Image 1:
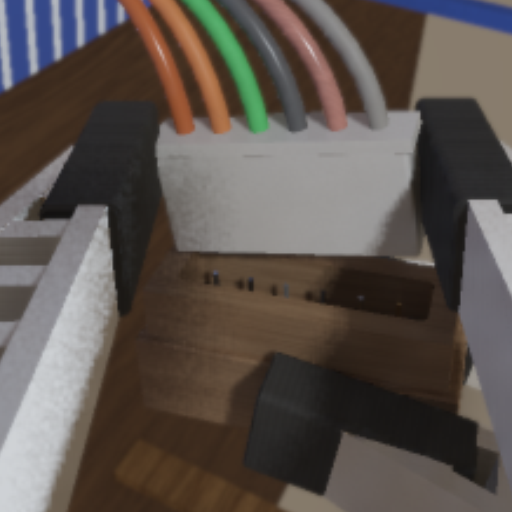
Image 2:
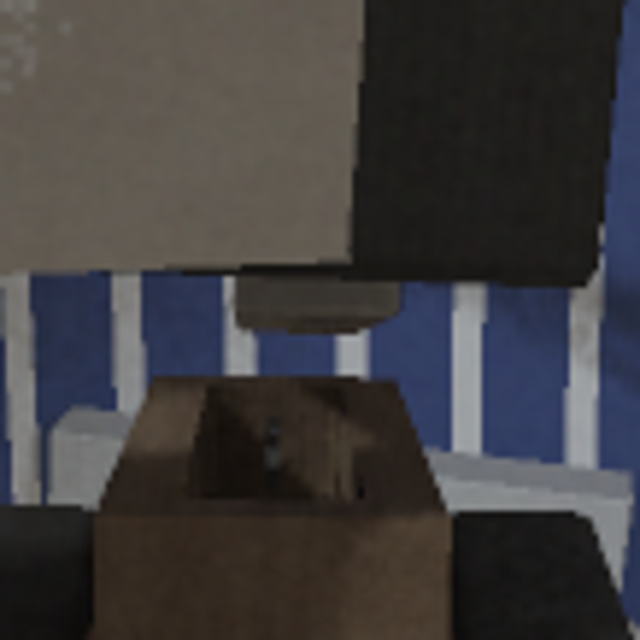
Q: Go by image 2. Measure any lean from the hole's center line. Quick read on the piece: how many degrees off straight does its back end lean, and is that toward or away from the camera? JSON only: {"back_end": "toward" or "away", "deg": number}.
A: {"back_end": "away", "deg": 8}
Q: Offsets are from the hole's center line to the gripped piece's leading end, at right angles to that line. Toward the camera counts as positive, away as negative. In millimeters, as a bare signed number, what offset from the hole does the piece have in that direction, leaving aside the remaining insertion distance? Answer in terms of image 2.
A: -1
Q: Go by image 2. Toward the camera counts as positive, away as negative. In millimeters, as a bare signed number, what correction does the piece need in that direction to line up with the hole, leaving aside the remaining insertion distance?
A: 1
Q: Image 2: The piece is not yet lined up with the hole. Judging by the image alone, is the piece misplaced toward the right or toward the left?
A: Toward the right
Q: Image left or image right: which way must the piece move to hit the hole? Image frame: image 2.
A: Image left
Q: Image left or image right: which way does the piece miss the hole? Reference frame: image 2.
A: Image right
